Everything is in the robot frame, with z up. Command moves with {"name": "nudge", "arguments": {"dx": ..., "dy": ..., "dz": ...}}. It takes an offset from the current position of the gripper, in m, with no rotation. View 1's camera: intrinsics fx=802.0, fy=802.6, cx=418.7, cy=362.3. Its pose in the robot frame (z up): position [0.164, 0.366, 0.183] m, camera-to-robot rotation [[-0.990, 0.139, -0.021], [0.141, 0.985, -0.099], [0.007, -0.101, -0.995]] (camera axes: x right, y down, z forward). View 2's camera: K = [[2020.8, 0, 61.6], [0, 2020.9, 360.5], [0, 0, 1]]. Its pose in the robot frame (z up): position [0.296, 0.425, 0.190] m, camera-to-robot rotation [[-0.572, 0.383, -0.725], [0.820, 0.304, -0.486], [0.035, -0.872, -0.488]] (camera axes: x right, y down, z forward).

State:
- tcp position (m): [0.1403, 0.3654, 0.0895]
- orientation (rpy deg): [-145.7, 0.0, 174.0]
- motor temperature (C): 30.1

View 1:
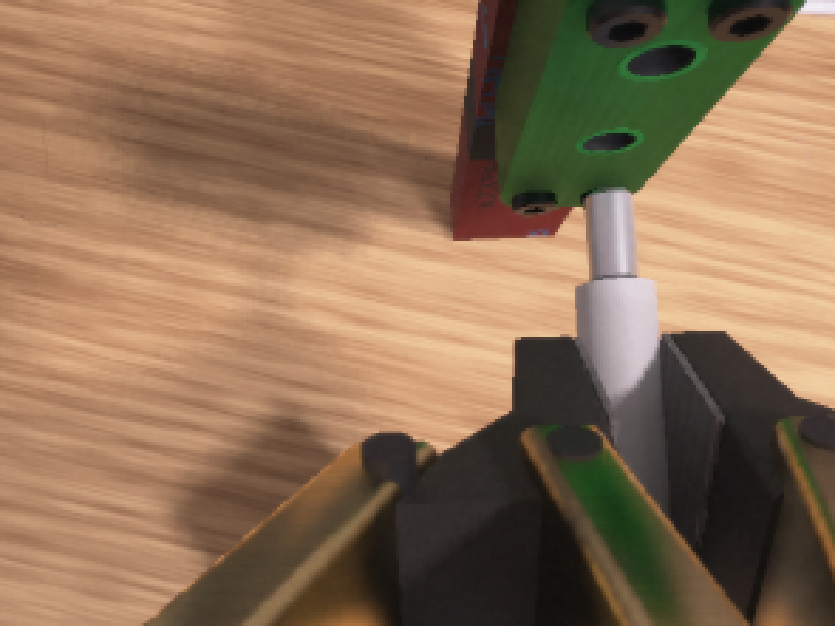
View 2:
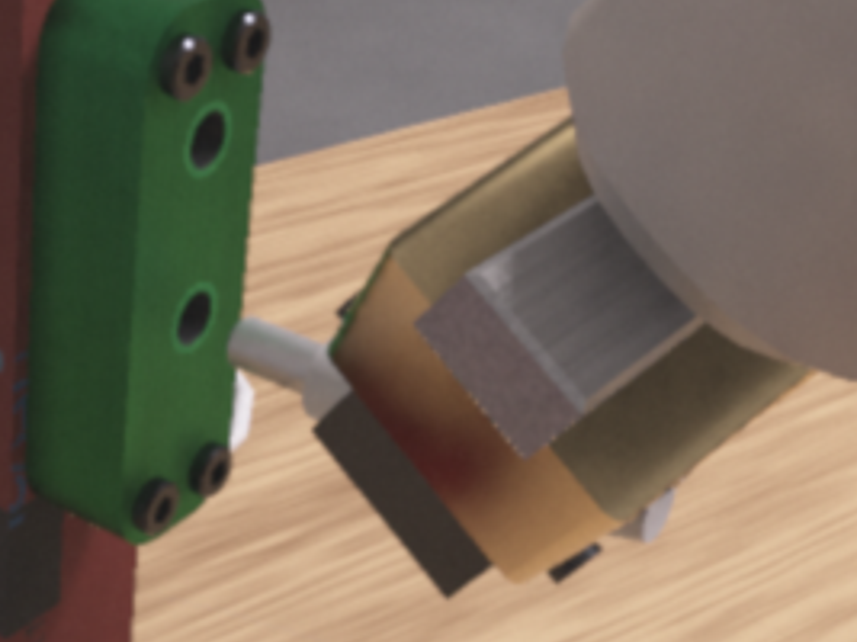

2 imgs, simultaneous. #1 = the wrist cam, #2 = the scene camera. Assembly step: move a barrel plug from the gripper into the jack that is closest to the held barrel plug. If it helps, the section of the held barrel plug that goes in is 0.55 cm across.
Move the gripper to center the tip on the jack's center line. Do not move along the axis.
{"name": "nudge", "arguments": {"dx": -0.0005, "dy": 0.0000, "dz": 0.0001}}
